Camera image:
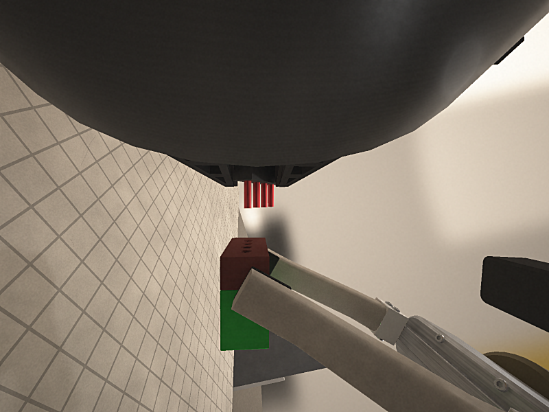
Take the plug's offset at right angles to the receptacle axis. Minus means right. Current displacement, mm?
-6 mm
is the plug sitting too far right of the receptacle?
yes
